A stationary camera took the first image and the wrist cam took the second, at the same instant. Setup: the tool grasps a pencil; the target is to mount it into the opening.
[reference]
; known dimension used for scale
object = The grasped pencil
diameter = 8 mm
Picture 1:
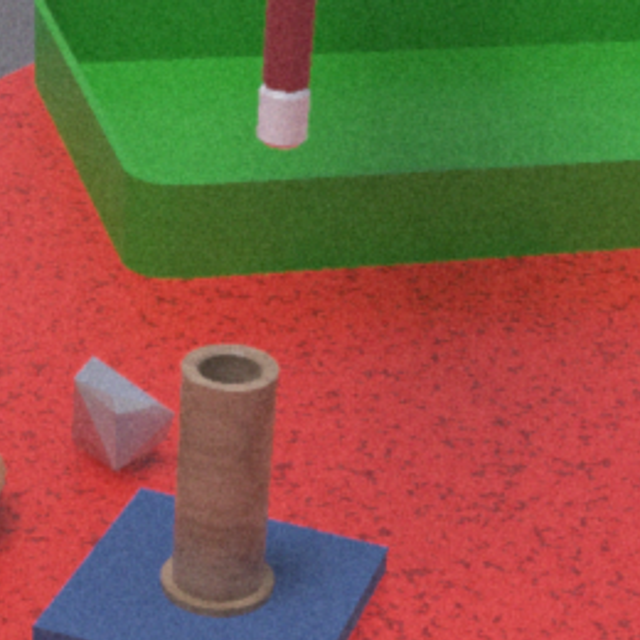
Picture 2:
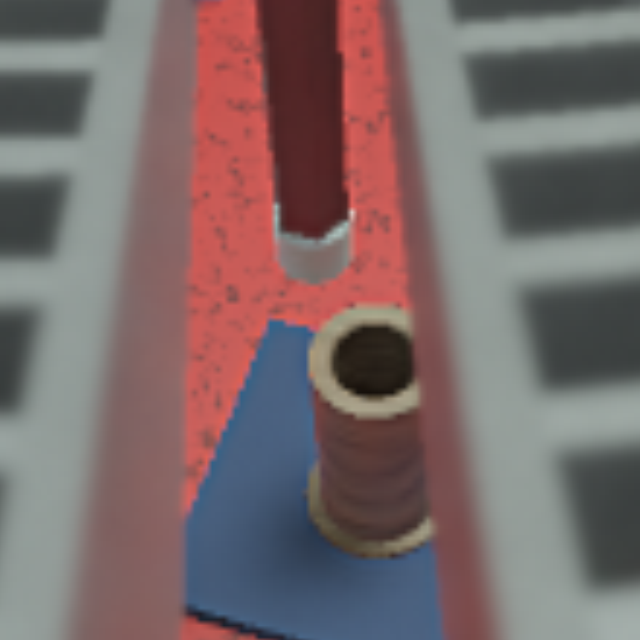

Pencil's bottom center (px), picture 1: (281, 141)
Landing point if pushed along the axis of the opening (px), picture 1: (266, 348)
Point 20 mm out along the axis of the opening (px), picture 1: (236, 259)
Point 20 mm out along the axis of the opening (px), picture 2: (373, 281)
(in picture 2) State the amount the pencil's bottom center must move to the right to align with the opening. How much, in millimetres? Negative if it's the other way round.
6.3
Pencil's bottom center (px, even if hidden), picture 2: (314, 257)
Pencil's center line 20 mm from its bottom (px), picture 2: (307, 153)
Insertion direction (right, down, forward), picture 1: [-0.06, 0.82, 0.57]
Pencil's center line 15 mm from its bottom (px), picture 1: (287, 51)
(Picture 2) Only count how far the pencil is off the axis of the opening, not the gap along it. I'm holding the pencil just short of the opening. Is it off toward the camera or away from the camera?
It's off toward the camera.
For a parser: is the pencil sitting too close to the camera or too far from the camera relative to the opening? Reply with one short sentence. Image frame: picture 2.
It is too close to the camera.
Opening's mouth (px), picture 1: (230, 367)
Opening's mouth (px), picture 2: (375, 359)
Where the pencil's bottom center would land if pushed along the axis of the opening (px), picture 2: (326, 411)
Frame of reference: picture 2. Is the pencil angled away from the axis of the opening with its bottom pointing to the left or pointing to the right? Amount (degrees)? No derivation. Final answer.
0 degrees
